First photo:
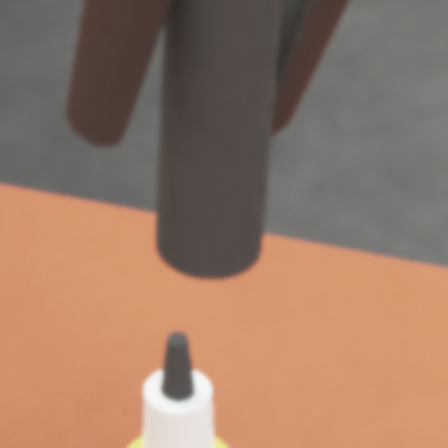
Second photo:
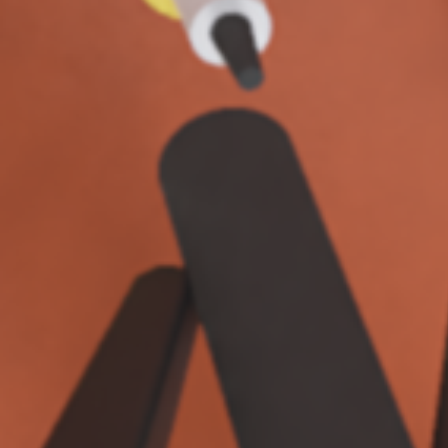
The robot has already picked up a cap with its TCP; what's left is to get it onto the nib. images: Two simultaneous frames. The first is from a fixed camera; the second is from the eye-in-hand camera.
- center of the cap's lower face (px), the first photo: [208, 246]
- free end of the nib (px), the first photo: [177, 338]
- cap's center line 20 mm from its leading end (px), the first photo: [216, 109]
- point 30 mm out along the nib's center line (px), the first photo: [175, 133]
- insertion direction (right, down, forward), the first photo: [0.07, 0.83, 0.55]
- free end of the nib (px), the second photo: [251, 79]
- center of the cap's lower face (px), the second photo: [226, 164]
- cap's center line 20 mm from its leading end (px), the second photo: [275, 305]
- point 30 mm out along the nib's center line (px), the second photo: [336, 287]
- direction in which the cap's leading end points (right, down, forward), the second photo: [-0.31, -0.66, 0.69]
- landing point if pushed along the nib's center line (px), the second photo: [199, 92]
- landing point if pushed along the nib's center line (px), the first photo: [208, 319]

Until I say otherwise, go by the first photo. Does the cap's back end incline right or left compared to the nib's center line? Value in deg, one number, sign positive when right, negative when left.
+2.6

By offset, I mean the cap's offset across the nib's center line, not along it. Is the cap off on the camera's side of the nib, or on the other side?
the other side

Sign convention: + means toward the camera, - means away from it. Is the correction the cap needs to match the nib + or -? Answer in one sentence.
The correction is +.

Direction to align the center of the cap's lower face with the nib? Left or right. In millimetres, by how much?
4 mm left

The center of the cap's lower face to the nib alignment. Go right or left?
left
